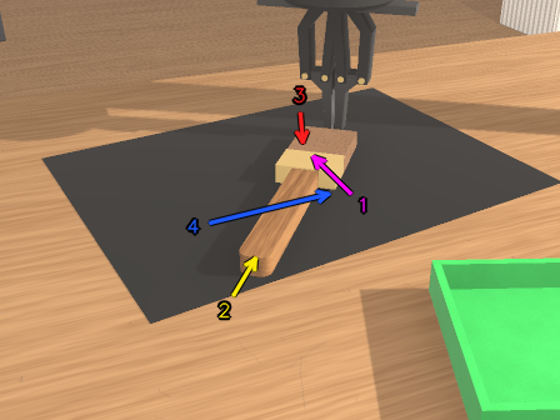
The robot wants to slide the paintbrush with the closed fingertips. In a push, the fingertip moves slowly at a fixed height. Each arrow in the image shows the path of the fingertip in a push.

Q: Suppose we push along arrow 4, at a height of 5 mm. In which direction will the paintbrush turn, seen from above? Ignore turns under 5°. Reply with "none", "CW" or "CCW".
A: CCW
